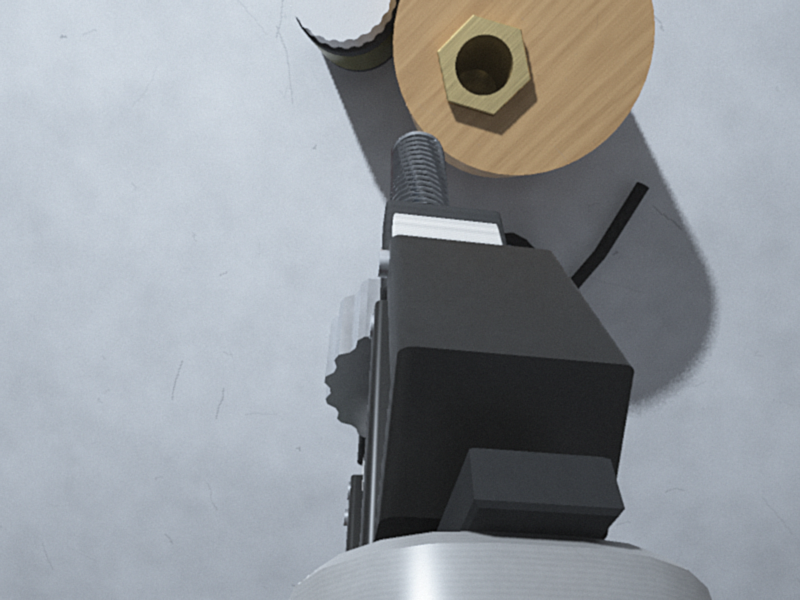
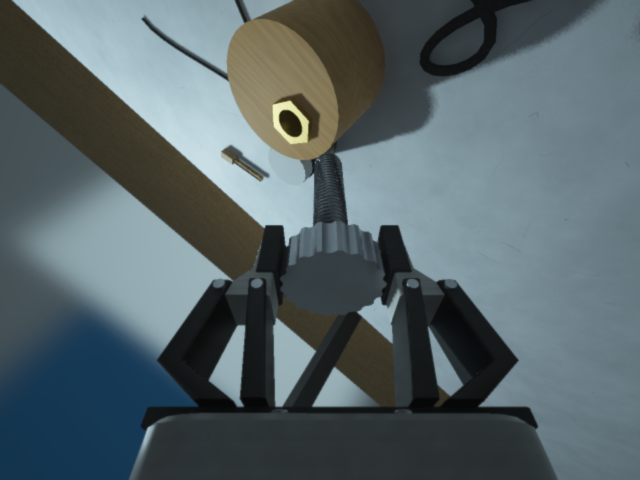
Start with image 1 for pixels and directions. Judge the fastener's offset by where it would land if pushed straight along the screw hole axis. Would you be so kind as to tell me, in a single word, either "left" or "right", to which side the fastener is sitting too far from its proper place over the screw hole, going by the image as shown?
left

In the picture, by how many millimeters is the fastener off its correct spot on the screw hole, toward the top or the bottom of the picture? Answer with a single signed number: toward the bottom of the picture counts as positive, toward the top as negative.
+31.8 mm

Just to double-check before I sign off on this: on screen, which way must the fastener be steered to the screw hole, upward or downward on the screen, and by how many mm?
Upward, 31.8 mm

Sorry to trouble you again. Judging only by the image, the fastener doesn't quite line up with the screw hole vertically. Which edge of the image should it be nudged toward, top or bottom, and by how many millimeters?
Top, 31.8 mm

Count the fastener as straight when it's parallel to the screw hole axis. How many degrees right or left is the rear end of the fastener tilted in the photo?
3° right.

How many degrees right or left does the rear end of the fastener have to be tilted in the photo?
3° left.

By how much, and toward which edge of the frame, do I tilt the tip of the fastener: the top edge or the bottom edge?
33° toward the bottom edge

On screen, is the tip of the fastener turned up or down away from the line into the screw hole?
up

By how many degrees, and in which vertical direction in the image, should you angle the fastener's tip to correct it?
33° down
